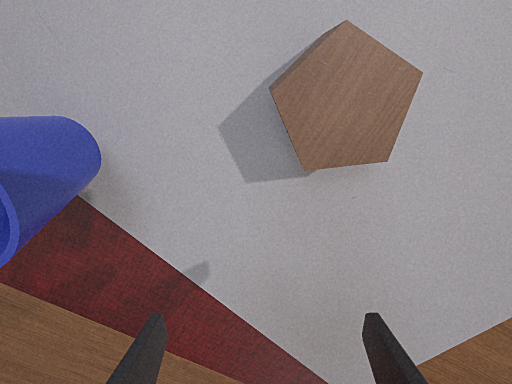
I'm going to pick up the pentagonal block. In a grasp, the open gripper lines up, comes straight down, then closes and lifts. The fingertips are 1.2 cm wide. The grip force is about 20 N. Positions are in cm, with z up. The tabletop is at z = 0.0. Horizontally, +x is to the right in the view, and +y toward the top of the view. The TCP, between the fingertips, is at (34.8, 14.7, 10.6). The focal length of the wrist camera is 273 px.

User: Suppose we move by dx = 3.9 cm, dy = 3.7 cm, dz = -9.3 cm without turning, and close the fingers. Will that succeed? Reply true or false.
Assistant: true
